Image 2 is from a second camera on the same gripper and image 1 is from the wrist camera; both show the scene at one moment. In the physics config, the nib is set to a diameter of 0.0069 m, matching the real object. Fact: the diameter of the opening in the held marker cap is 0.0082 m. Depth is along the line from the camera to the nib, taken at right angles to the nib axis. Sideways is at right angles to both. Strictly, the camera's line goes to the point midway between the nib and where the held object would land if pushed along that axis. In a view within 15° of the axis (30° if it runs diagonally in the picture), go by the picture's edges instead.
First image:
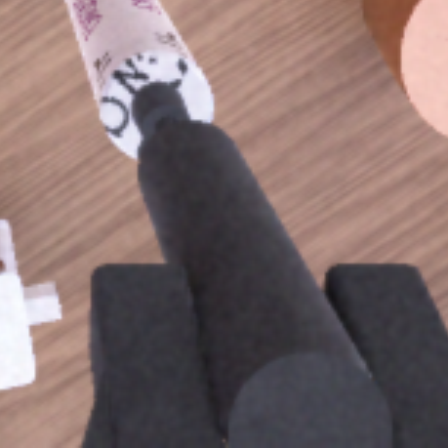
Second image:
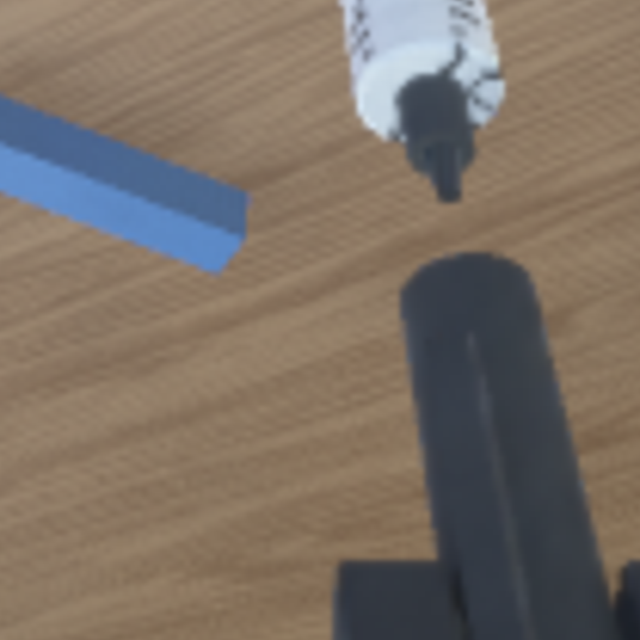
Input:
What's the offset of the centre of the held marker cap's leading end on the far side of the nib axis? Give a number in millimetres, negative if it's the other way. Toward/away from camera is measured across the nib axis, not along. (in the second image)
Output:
1.2
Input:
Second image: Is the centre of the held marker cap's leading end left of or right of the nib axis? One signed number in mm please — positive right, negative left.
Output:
-0.2
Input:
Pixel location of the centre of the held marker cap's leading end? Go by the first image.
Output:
[190, 171]
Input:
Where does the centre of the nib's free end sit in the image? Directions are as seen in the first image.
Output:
[175, 146]
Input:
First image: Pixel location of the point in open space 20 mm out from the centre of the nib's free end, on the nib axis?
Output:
[212, 229]
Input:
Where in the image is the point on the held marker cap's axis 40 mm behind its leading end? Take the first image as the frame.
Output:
[299, 410]
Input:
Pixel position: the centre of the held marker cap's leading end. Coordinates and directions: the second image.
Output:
[466, 293]
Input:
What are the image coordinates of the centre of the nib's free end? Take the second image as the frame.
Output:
[449, 196]
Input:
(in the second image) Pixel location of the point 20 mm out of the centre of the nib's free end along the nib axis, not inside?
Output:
[489, 398]
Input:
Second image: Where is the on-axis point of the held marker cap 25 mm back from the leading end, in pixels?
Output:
[525, 596]
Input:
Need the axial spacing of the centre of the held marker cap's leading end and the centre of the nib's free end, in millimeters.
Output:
9.4 mm
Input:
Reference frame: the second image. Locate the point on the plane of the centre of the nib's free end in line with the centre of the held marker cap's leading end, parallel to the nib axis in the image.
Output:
[449, 205]
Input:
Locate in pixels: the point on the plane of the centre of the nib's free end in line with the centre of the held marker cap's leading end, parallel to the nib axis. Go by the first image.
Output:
[174, 136]
